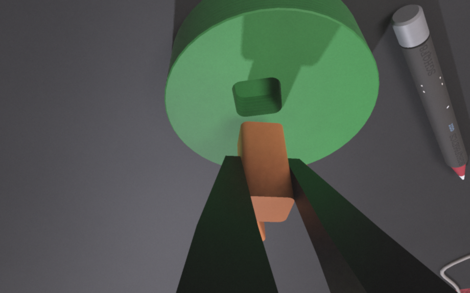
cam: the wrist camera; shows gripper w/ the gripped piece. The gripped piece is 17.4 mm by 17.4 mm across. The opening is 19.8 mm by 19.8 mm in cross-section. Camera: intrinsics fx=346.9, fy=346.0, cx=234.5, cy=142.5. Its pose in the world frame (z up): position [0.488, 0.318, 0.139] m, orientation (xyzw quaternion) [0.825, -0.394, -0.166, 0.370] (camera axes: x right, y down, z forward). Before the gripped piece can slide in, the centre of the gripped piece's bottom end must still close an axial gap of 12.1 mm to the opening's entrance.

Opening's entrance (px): (257, 98)
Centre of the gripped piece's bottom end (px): (259, 136)
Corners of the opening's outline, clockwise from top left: (230, 82), (280, 76), (282, 112), (237, 117)
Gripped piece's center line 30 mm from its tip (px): (265, 198)
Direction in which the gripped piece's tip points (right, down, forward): [-0.02, -0.76, 0.65]
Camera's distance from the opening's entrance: 14.7 cm
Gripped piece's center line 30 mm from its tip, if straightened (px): (264, 197)
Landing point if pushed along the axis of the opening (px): (257, 116)
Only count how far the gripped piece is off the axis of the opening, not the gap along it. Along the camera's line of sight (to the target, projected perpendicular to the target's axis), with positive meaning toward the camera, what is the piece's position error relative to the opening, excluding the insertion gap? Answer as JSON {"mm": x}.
{"mm": -10.6}
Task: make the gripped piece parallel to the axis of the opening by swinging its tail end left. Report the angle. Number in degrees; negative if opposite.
0
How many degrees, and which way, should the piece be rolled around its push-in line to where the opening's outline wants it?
15° counterclockwise.
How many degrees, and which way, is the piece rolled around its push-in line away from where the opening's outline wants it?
15° clockwise.
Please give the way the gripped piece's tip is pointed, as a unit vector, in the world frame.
[0.02, 0.02, -1.00]
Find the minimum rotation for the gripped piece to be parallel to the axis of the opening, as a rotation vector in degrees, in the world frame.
[-1, 1, 0]
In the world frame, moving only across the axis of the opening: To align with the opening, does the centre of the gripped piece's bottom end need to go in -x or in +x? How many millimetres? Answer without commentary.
+x, 7.9 mm
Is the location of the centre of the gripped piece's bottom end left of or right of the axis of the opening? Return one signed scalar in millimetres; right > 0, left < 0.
-0.7
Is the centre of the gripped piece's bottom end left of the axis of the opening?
Yes
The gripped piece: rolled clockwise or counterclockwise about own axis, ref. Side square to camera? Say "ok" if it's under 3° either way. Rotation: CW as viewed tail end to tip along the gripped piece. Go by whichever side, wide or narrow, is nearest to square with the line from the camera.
Clockwise
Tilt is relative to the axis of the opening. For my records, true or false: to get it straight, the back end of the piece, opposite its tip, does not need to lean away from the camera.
True
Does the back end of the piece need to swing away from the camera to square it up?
No
